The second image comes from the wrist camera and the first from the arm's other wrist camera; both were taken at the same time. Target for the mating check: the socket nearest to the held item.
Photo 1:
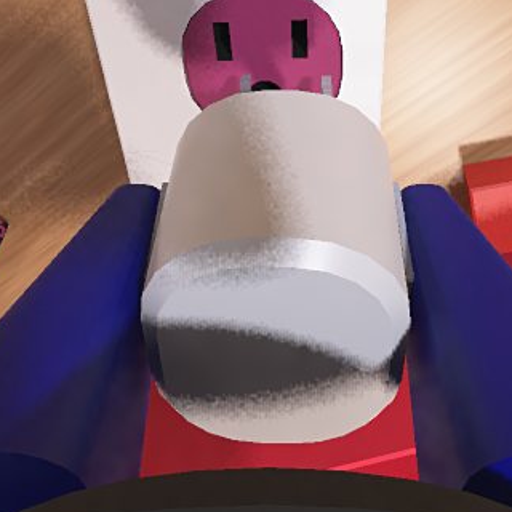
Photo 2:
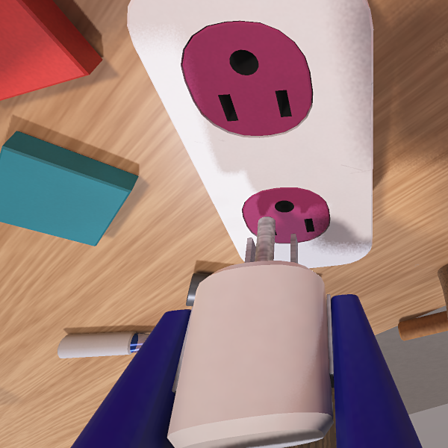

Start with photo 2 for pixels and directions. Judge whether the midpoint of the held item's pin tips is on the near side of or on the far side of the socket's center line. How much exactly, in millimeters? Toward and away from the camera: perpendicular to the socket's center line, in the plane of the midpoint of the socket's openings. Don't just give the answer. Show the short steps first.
Photo 2: tip at (270, 231), socket at (287, 218)
Photo 1: tip at (286, 116), socket at (263, 66)
Let g be the gap along the axis, d the offset away from photo 2's camera, and s the offset to the right in photo 2
s ≈ -4.8 mm
In photo 2 it looks 4.0 mm out along the axis: 0.8 g + 0.6 d + 0.02 s = 4.0
In photo 1 it looks 8.0 mm out along the axis: 0.57 g - 0.82 d - 0.1 s = 8.0
Solving: g = 7.9 mm, d = -3.7 mm
So: Near side, 3.7 mm
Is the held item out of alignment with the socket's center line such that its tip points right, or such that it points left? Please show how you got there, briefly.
Tip at (270, 231)
30 mm back along its center line: (264, 341)
If it were straight, that would be at (260, 339)
The difference has a component of 4.1 px right
At about 4.42 px/mm, that's 4.1 / 4.42 = 0.9 mm
Its rear end leans asin(0.9 / 30) = 2° that way, so its tip points left
So: Left
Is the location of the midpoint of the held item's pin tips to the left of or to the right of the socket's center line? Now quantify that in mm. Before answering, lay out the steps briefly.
Tip at (270, 231), socket at (287, 218)
Gap along the axis ≈ 7.9 mm
Pushed straight in, it lands at (272, 210)
Its miss has a component of 15.5 px left
Scale that way ≈ 3.24 px/mm
Offset = 15.5 / 3.24 = 4.8 mm
So: Left, 4.8 mm
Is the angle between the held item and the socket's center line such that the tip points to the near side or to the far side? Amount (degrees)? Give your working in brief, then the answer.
If it were straight, the held item would be seen about 55° from end-on
It's seen about 58° from end-on
Its rear end leans 58 - 55 = 3° to the far side, so its tip points to the near side
So: Near side, 3°
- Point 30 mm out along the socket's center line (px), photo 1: (256, 189)
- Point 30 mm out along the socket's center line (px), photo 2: (282, 311)
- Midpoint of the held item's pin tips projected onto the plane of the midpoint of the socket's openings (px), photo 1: (286, 88)
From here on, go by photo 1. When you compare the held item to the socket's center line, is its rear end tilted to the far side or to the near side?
Near side
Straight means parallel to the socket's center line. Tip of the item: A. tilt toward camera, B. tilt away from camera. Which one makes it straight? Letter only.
A
